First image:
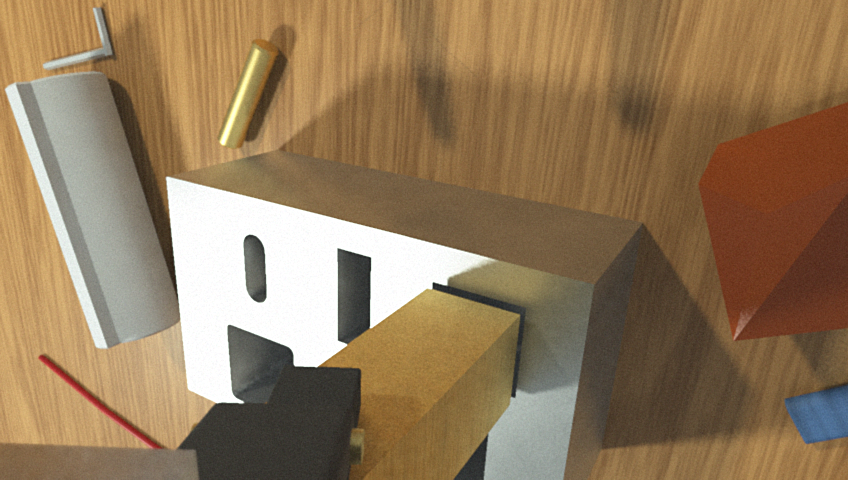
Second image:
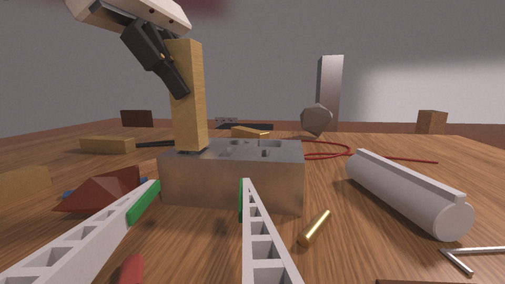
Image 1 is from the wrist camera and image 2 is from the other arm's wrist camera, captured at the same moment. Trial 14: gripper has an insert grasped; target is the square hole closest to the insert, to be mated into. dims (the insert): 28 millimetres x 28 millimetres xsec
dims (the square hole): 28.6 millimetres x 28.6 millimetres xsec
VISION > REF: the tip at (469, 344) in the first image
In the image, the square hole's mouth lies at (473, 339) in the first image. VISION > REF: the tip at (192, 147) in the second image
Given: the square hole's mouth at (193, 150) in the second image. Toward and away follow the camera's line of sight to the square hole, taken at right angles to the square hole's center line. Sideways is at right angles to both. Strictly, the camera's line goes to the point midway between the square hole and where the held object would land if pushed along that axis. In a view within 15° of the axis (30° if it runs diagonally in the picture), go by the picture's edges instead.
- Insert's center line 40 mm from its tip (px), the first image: (392, 420)
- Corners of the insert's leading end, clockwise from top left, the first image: (430, 290), (518, 315), (508, 400), (426, 370)
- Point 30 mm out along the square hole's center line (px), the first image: (420, 391)
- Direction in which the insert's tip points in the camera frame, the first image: [0.50, -0.29, 0.82]
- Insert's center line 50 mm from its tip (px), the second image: (188, 104)
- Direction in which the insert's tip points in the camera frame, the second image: [0.01, 0.97, 0.26]
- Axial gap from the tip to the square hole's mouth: 3.2 mm
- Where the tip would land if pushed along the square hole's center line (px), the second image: (193, 150)
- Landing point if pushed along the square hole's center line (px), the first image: (474, 339)
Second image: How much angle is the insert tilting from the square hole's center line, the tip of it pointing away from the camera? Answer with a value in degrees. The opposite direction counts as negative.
0
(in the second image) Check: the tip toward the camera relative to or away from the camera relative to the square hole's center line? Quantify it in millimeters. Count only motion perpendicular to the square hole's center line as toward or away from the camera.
Away, 0.1 mm
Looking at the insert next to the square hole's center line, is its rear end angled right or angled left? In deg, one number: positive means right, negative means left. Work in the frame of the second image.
0
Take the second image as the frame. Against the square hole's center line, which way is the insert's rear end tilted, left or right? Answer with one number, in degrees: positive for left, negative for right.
0
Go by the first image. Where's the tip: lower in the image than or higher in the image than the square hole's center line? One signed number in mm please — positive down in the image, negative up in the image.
0.2
